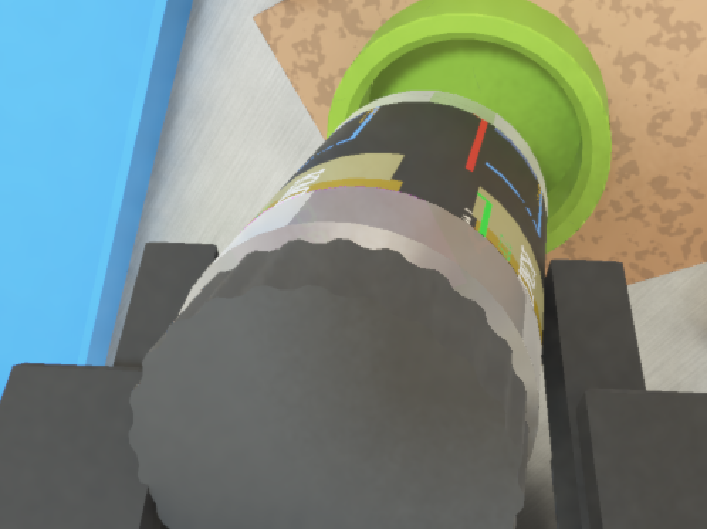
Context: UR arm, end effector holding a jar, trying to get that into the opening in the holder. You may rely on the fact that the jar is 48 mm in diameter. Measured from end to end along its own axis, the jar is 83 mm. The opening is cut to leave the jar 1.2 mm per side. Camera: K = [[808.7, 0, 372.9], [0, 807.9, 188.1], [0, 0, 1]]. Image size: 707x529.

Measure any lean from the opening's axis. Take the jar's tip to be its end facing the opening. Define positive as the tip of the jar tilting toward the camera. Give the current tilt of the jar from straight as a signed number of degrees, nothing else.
-8
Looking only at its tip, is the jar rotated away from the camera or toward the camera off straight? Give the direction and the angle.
Away from the camera, 8°
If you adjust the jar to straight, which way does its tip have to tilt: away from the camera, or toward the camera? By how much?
Toward the camera, 8 degrees
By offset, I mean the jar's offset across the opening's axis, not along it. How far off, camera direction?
5 mm too far from the camera.
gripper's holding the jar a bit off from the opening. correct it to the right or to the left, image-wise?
to the right
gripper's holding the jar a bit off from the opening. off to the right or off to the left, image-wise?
to the left
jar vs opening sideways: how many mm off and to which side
4 mm, left
